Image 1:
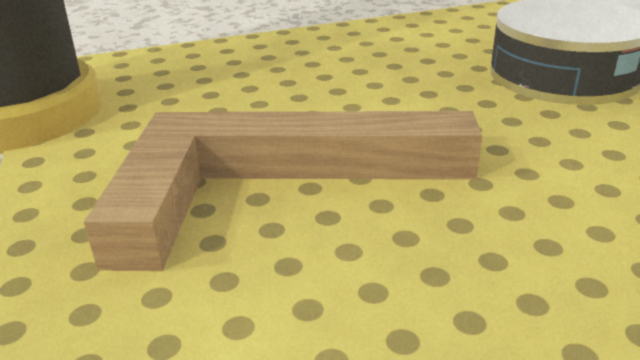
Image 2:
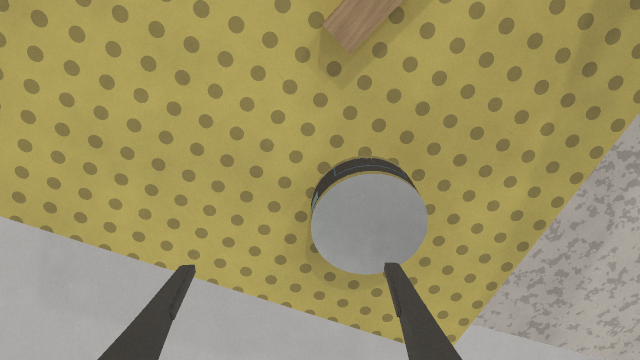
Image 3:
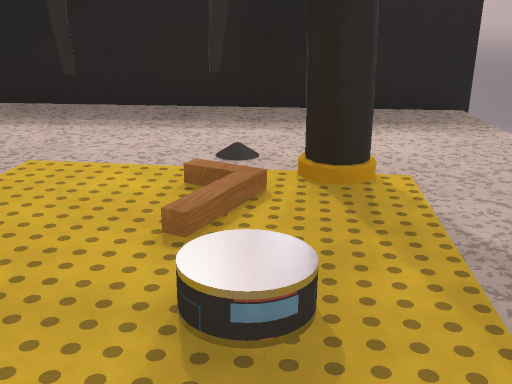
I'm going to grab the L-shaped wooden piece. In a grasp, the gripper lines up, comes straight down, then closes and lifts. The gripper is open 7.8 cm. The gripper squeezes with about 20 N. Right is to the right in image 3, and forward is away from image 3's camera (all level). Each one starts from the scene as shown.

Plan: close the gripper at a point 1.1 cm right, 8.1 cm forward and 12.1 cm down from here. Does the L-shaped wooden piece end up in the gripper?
No

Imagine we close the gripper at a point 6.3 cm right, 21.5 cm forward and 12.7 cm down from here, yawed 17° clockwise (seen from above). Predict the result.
A finger hits the L-shaped wooden piece on the way in.

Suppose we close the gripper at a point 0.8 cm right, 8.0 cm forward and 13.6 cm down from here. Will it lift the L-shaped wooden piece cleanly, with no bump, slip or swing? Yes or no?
No
